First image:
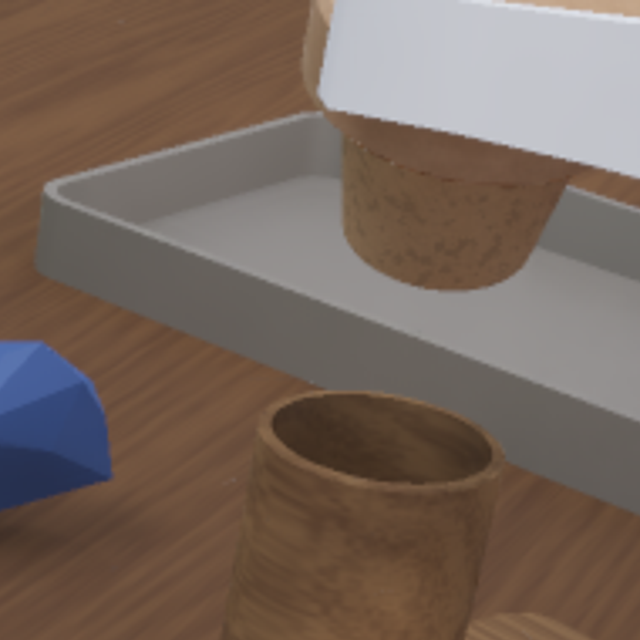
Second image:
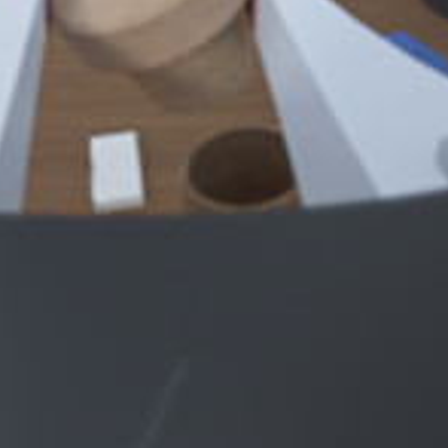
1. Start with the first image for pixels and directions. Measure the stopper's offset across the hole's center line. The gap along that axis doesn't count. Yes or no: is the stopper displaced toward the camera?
Yes
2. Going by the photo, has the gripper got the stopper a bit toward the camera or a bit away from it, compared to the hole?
A bit toward the camera, 7.3 mm.
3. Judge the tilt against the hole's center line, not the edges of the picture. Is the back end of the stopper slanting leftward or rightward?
It slants rightward.
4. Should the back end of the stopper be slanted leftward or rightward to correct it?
It should be slanted leftward.
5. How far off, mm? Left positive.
-1.5 mm
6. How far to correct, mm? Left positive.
1.5 mm
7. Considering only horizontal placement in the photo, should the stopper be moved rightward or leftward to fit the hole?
It should be moved leftward.
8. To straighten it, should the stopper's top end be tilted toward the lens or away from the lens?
Away from the lens, 18.2 degrees.
